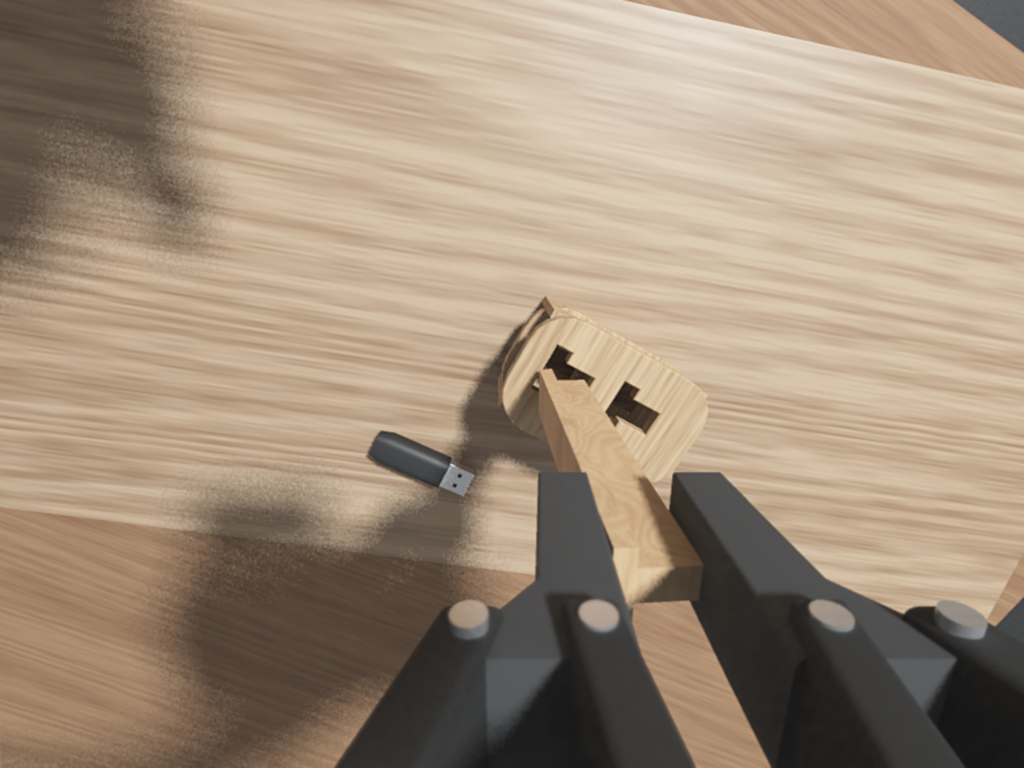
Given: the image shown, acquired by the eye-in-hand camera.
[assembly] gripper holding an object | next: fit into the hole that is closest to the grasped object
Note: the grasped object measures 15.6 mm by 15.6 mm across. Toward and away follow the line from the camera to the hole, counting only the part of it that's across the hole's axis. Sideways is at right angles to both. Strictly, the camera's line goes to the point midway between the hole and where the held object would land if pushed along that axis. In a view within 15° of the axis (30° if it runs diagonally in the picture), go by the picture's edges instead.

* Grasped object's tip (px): (561, 390)
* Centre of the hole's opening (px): (566, 378)
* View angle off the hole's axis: 19°
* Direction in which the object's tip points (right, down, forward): [-0.07, -0.33, 0.94]
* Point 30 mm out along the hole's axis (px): (579, 408)
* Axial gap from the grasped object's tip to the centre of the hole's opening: 1.8 mm
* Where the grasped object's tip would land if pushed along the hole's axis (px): (560, 388)

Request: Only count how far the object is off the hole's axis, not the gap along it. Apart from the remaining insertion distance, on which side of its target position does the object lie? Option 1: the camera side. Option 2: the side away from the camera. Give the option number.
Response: 2

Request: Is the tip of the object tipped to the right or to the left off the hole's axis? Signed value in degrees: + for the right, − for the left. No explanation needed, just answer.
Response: -2

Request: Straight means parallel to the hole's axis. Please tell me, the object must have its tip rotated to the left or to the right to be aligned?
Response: To the right.

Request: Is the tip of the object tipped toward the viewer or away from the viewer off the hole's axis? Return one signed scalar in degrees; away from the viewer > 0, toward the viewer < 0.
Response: -2

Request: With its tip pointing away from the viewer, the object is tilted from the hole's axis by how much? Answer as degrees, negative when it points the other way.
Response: -2

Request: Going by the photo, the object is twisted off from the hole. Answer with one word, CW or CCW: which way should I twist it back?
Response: CW
